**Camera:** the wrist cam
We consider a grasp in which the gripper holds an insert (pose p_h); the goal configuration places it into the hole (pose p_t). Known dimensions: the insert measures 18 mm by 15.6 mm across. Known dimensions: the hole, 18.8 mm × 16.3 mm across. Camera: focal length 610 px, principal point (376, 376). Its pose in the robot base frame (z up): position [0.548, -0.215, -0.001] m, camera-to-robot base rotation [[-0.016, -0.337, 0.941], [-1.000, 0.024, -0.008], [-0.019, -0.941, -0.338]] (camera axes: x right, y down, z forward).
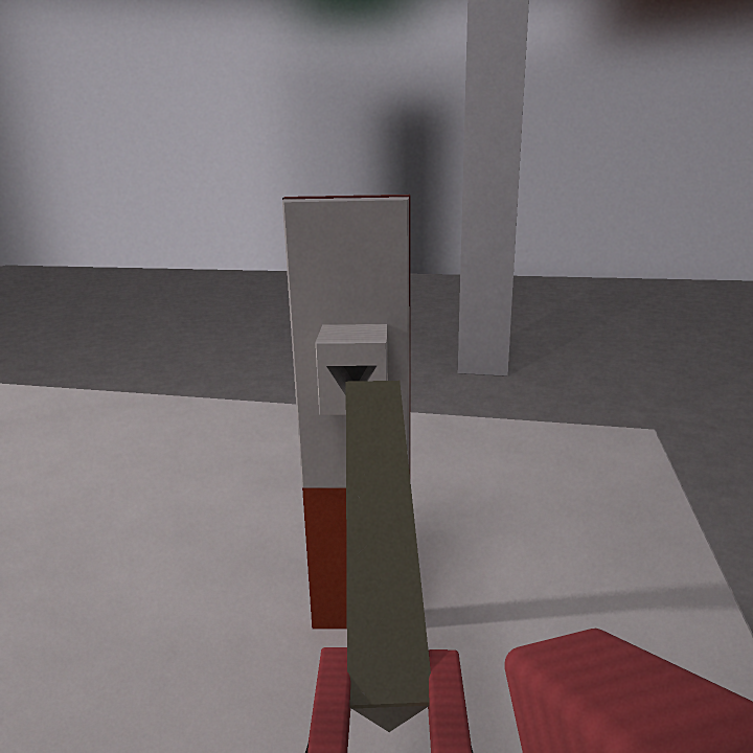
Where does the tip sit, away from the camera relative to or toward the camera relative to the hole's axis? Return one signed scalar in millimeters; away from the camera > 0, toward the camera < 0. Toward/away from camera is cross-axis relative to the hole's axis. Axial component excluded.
-3.6
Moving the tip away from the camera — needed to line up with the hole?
Yes
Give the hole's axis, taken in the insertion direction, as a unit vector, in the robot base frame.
[1.00, -0.04, 0.00]
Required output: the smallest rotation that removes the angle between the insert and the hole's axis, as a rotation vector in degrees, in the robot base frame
[1, 21, -3]
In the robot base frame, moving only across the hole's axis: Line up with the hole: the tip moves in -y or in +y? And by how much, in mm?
+y, 8.2 mm
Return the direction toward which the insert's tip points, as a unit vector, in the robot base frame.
[0.93, 0.02, 0.36]
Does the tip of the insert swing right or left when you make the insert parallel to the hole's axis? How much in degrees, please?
Right, 6.1°
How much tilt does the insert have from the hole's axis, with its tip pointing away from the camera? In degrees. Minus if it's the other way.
-20.7
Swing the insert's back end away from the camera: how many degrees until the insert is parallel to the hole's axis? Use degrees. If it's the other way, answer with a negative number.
-20.7
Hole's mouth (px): (352, 379)
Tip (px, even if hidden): (372, 391)
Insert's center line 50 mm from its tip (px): (379, 512)
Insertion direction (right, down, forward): [0.02, -0.34, 0.94]
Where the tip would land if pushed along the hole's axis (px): (374, 373)
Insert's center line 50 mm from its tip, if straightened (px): (367, 460)
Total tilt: 21.5°
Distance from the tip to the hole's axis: 8.6 mm
